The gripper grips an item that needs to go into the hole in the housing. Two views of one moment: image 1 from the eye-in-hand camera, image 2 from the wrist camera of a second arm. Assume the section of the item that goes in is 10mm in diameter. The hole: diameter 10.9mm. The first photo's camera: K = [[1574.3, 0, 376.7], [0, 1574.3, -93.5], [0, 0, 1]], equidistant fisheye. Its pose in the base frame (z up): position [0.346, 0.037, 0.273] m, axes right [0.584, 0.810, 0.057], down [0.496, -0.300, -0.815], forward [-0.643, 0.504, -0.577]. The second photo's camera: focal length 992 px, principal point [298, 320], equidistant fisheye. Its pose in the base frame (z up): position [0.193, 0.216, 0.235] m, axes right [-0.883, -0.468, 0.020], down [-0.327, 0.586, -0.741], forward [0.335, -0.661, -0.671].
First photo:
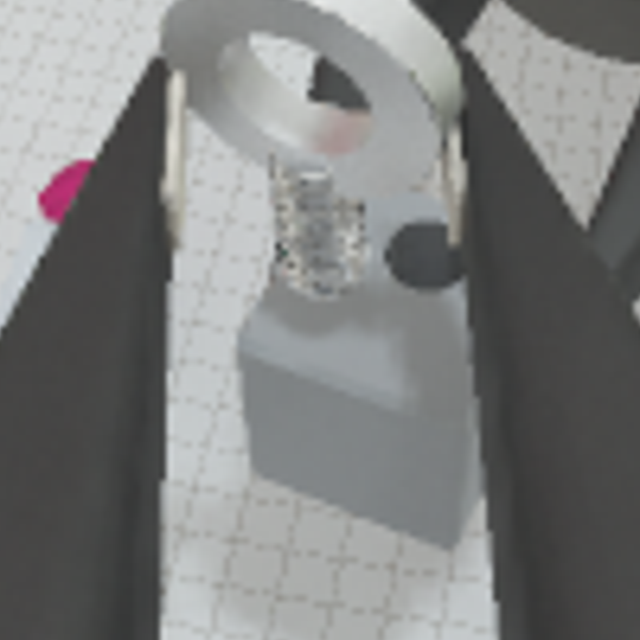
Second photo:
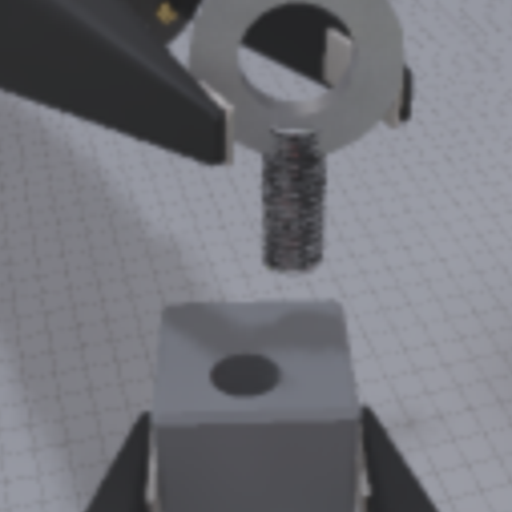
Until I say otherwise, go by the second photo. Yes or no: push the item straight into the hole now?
No. Tilt the item's tail end 2 degrees toward the camera, pivoting on its leading end. Shift the item 7.5 mm left and 13.8 mm toward the camera. Then push it straight in.
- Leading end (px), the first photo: [324, 263]
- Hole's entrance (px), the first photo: [428, 255]
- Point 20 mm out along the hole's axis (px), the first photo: [435, 155]
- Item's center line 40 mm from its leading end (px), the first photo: [305, 33]
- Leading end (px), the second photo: [292, 261]
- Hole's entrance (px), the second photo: [245, 374]
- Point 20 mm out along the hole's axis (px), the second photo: [241, 262]
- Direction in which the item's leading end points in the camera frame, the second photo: [-0.02, 0.84, 0.53]
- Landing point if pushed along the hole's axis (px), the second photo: [292, 322]
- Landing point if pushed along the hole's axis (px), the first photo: [325, 318]
